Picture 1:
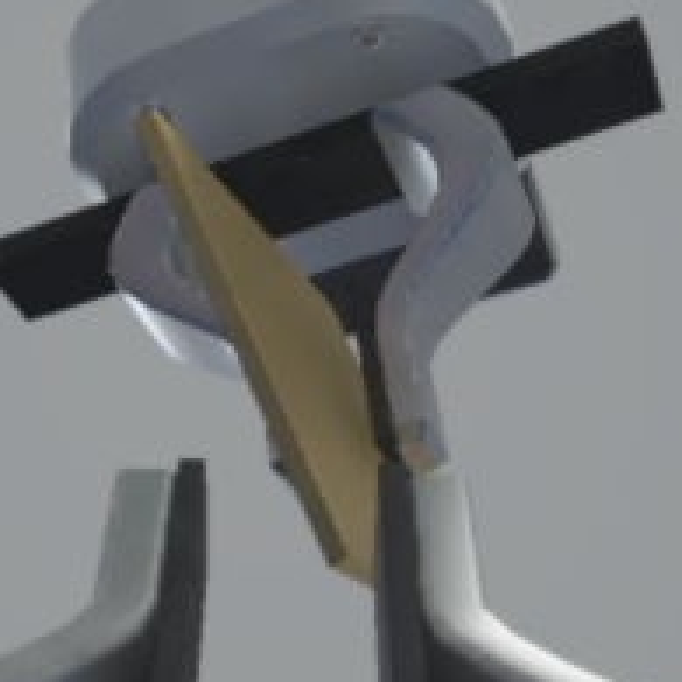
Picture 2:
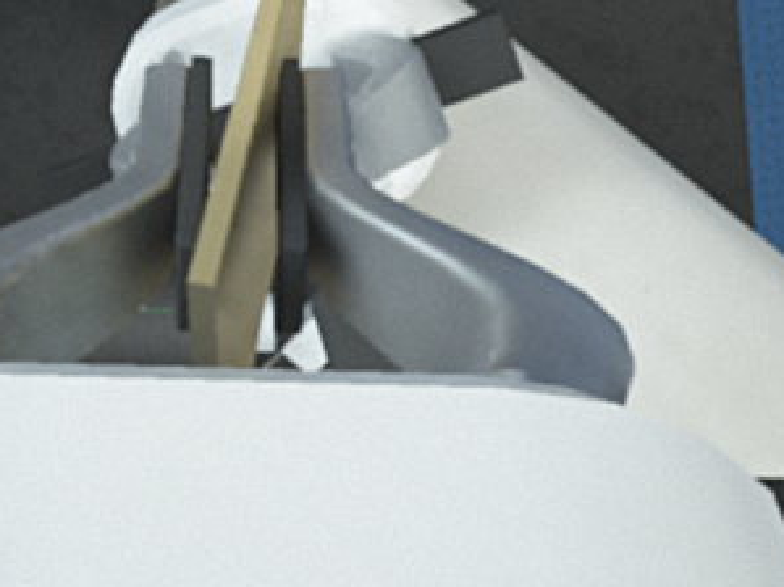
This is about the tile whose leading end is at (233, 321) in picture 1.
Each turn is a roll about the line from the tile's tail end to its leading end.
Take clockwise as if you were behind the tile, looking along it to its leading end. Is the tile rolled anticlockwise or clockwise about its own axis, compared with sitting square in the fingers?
Clockwise
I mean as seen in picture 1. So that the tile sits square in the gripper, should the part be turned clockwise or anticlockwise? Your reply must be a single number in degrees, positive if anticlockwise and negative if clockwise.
-10.8
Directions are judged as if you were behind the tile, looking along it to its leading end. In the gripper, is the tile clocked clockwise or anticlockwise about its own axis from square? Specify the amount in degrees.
Clockwise, 10.8°
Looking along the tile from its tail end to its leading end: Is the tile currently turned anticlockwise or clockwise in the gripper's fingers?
Clockwise
